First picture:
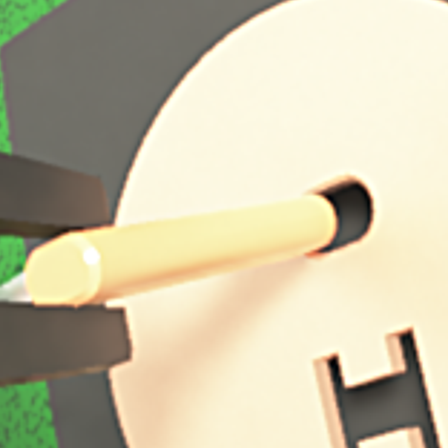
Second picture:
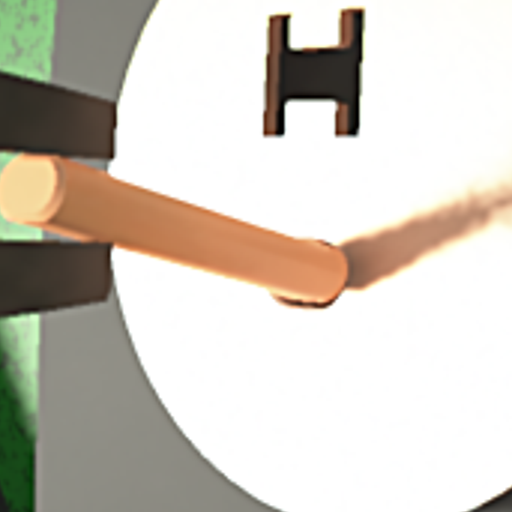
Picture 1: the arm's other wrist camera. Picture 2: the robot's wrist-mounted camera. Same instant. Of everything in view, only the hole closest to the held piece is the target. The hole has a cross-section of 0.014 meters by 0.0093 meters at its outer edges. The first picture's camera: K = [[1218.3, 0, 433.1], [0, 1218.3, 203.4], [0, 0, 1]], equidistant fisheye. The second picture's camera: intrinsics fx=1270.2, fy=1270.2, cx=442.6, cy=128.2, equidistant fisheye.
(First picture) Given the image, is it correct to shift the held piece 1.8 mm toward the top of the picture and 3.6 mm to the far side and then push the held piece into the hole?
No. That move goes the wrong way. Swing the held piece's tail end 10 deg toward the top of the picture and 7 deg to the far side, pivoting on its tip. Shift the held piece 1.8 mm toward the top of the picture and 3.6 mm to the near side. Then slide it straight in.
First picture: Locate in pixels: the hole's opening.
(332,217)
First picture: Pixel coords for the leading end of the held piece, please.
(302,226)
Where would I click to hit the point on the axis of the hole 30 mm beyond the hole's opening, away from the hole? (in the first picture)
(182,199)
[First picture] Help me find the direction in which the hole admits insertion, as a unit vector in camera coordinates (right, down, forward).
[0.55, 0.08, 0.83]
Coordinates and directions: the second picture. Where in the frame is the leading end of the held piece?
(316,274)
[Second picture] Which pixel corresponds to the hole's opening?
(303,273)
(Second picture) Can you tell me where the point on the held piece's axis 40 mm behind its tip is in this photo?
(90,205)
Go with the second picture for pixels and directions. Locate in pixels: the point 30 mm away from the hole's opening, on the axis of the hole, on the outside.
(144,275)
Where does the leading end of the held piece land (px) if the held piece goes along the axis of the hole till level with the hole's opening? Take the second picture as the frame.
(325,274)
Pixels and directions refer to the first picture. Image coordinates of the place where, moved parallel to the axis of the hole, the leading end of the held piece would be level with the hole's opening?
(311,227)
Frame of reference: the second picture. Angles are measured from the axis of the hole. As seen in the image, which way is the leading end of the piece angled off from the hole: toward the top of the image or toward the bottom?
bottom
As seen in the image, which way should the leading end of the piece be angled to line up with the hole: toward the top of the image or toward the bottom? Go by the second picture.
top
